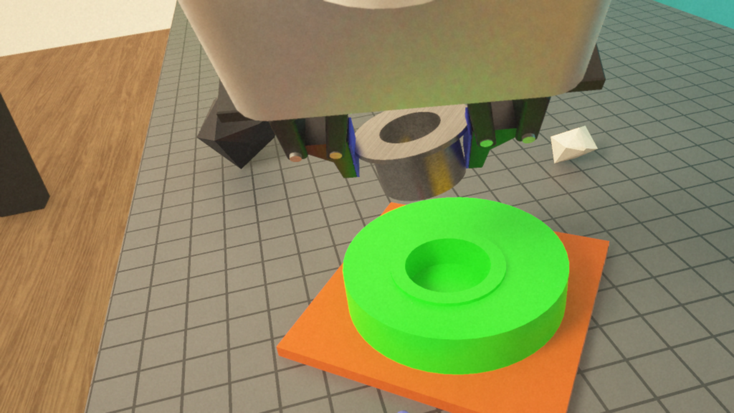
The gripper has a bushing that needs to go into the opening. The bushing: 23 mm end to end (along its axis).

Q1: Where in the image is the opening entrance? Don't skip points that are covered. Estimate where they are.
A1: [447, 263]

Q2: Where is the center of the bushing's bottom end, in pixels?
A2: [423, 176]

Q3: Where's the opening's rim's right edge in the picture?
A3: [490, 262]

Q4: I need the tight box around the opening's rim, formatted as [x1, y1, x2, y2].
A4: [404, 238, 490, 292]

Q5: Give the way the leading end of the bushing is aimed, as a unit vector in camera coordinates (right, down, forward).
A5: [0.29, 0.81, 0.52]

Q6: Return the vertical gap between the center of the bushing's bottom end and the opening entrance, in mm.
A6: 46.5

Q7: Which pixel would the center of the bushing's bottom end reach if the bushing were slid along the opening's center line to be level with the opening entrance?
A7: [429, 264]

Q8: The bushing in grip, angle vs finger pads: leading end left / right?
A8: right

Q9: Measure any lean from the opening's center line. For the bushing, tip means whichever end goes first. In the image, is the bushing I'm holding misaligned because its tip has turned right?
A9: Yes

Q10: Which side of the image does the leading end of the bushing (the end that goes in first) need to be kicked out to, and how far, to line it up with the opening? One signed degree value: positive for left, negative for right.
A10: 11°

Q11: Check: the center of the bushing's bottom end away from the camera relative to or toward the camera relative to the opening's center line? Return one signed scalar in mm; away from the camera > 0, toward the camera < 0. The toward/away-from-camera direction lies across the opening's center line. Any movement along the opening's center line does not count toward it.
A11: 0.2

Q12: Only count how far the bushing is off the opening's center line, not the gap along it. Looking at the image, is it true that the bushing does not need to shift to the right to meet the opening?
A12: No
